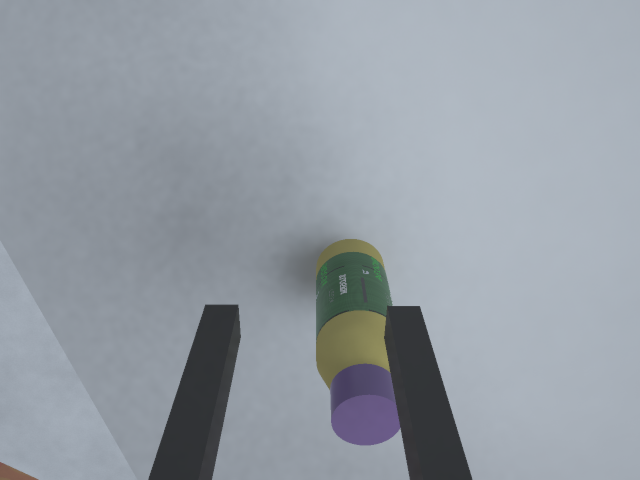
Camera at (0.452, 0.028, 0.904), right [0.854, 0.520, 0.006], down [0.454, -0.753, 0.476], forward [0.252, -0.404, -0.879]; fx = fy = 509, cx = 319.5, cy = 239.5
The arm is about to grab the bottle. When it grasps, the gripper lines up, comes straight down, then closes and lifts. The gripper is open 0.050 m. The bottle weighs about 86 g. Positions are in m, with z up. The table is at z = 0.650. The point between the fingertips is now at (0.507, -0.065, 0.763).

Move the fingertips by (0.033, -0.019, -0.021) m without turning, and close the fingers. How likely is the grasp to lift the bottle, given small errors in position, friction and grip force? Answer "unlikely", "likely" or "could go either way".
unlikely

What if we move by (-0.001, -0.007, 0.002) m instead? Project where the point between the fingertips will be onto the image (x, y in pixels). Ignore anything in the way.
(300, 336)

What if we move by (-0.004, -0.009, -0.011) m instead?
(289, 314)
